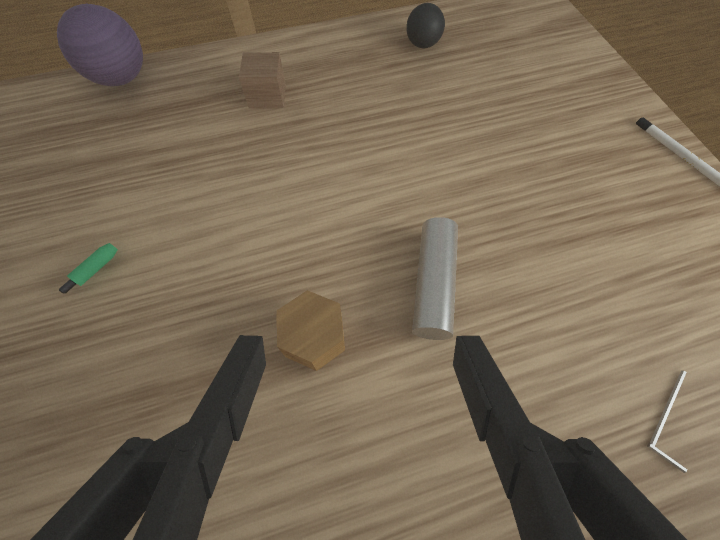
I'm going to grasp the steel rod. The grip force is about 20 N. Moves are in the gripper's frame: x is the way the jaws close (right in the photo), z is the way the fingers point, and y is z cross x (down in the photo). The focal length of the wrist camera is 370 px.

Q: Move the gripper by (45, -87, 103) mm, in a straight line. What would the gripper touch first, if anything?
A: Nothing
